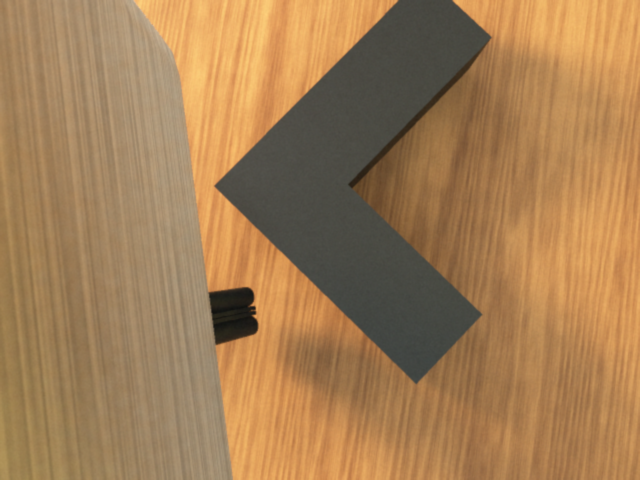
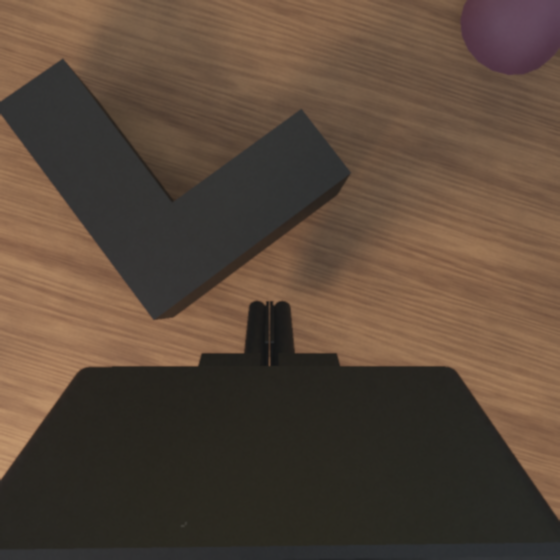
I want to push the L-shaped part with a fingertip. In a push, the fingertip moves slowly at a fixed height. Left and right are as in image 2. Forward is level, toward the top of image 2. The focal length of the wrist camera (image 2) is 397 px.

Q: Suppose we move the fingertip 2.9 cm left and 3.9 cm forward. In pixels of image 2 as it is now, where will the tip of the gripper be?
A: (194, 223)

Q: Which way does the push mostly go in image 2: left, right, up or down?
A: up

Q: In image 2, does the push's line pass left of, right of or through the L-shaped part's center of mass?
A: Through it

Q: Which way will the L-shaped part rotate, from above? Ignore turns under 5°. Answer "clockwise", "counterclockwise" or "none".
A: none

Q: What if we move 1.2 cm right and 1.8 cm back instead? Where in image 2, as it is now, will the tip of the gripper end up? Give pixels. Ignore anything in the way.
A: (300, 369)

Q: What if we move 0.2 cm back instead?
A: (269, 328)

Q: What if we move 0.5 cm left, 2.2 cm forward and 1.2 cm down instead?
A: (256, 269)

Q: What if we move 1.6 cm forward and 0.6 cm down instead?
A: (269, 283)
